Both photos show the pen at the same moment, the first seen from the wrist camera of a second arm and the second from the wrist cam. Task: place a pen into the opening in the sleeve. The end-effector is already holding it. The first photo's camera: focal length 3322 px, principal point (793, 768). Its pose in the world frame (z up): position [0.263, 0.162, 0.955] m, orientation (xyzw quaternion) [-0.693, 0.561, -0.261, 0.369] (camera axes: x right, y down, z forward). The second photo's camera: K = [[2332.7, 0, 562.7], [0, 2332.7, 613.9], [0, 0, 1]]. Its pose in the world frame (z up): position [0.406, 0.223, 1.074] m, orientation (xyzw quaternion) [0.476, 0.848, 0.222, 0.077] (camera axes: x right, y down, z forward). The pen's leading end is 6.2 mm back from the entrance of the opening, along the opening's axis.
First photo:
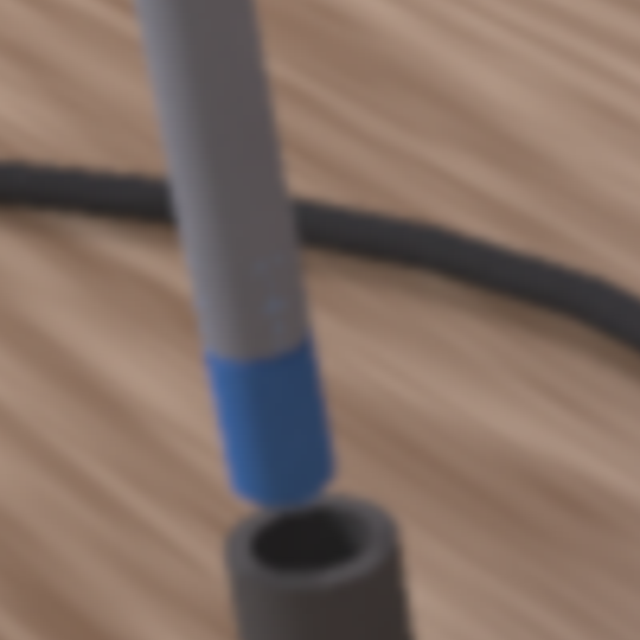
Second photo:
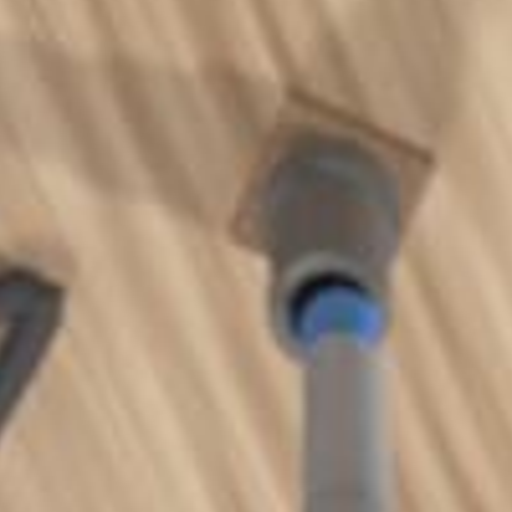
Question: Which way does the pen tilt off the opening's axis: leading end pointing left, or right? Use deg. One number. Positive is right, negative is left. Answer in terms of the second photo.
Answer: -0.9
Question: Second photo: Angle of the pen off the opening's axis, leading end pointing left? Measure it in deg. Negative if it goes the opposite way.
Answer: 0.9
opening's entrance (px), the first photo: (311, 539)
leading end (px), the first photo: (286, 486)
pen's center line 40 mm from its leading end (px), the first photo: (204, 51)
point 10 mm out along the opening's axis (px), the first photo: (295, 440)
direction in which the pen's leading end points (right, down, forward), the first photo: [0.07, 0.81, 0.58]
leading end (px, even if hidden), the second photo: (340, 323)
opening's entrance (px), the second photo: (329, 313)
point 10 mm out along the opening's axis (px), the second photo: (328, 341)
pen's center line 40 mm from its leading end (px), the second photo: (345, 459)
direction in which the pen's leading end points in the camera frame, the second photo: [-0.10, -0.46, 0.88]
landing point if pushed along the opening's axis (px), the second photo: (341, 306)
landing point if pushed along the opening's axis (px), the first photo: (296, 548)
